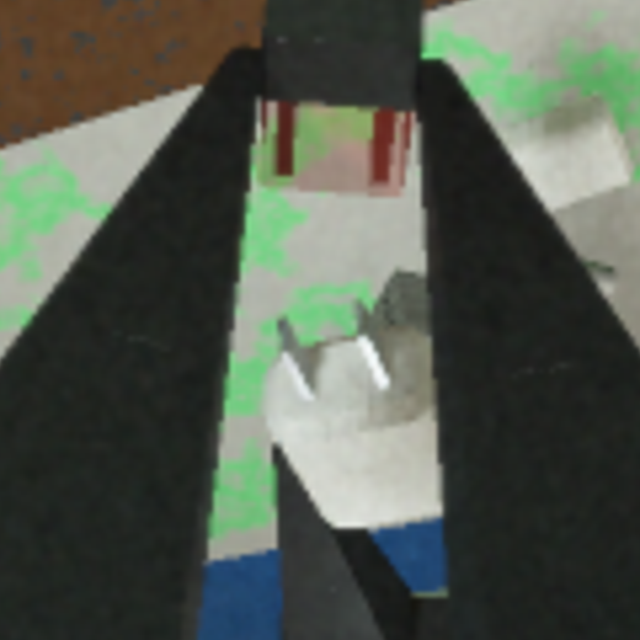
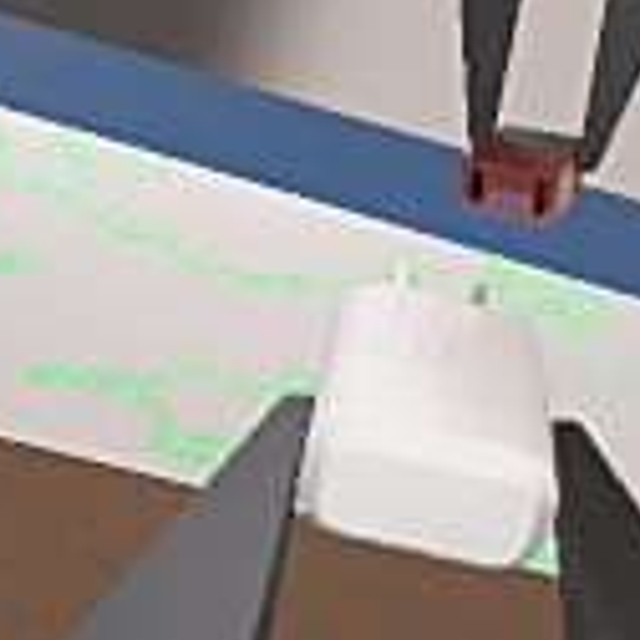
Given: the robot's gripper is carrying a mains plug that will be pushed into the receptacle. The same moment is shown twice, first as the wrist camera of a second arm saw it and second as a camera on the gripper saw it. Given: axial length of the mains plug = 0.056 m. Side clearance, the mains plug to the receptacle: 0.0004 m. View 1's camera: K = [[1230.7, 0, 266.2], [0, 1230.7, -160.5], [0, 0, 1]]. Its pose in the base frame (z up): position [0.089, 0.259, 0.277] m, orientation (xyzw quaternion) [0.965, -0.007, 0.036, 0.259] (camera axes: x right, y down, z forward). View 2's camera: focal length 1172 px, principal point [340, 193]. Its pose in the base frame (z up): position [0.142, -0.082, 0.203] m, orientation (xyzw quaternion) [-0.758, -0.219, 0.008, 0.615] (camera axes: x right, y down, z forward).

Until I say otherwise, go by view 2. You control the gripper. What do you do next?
Tilt the mains plug's back end 16° left and 4° up in the image, pivoting on its tip. Roll it 8° counterclockwise, as seen from its back end. Shift the mains plug 3 mm up in the image. Then guide it straight in.
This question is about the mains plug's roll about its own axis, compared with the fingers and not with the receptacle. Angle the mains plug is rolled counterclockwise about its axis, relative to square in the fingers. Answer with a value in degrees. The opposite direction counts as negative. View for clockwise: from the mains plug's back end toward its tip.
-8
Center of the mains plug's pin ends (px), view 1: [321, 327]
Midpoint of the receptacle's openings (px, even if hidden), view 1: [332, 158]
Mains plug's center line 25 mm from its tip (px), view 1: [357, 400]
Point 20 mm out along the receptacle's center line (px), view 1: [325, 245]
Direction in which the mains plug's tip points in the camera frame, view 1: [-0.27, -0.74, -0.61]
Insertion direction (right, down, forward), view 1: [0.02, -0.78, -0.62]
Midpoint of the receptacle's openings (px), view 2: [508, 192]
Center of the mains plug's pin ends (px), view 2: [436, 290]
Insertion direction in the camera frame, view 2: [0.38, -0.28, 0.88]
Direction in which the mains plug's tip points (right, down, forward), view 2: [0.10, -0.36, 0.93]
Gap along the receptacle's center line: 46 mm
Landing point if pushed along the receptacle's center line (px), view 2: [508, 206]
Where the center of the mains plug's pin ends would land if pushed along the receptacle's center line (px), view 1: [336, 142]
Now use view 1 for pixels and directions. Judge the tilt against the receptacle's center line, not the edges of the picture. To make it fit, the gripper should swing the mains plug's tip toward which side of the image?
Right
